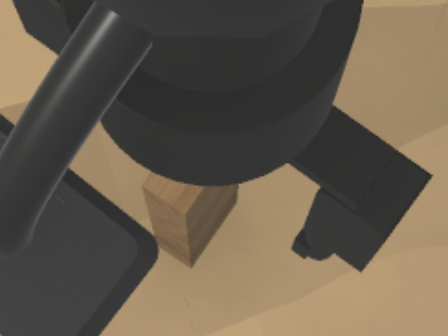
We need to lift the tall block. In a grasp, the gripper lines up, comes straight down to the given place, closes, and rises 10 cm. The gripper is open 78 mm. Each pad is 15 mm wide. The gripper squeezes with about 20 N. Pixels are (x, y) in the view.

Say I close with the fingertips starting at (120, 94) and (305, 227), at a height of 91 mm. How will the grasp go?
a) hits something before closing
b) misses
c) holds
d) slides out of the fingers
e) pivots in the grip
c
